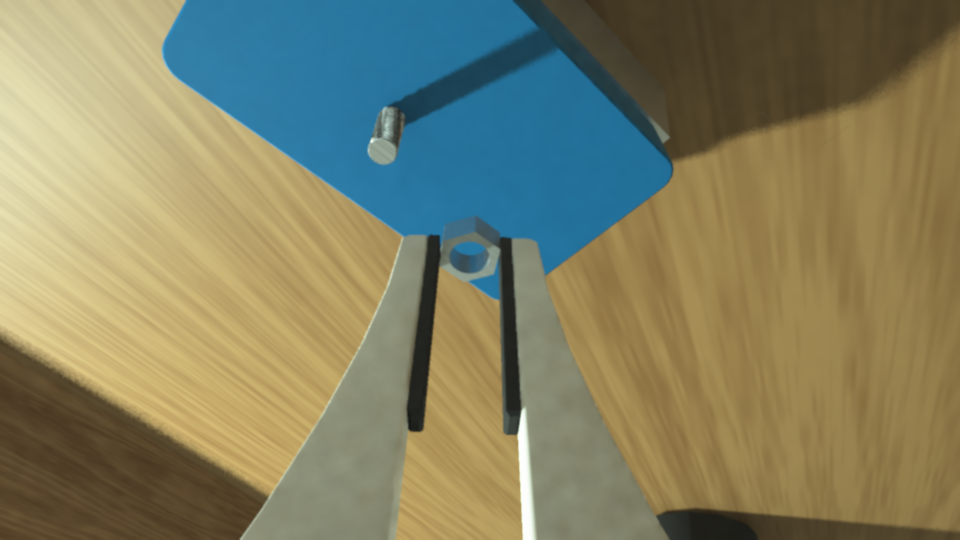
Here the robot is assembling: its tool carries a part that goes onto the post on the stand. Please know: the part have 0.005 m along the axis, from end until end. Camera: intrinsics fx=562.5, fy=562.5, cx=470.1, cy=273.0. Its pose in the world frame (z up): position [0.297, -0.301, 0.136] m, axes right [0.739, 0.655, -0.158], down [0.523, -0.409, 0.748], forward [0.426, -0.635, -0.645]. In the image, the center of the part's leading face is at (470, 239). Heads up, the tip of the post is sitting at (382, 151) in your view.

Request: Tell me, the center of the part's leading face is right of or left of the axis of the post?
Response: right
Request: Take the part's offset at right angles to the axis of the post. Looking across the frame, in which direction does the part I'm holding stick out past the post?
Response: To the right.
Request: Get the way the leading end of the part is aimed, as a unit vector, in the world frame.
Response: [0.00, -0.21, -0.98]
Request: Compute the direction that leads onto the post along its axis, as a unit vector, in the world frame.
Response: [0.00, -0.21, -0.98]
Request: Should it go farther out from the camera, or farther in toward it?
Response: Farther in toward the camera, 2.7 mm.
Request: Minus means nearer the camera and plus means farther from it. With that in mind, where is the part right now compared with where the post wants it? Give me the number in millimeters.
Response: +2.7 mm
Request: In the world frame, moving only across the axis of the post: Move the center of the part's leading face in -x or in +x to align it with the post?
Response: -x
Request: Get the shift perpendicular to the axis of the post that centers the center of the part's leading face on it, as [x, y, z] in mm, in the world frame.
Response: [-17.2, -7.3, 1.5]
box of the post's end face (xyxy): [367, 138, 397, 164]
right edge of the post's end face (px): (397, 154)
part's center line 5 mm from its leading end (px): (469, 257)
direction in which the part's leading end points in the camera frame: [0.02, -0.65, 0.76]
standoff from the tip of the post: 20.5 mm
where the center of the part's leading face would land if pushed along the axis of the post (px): (472, 179)
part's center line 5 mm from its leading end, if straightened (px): (469, 257)
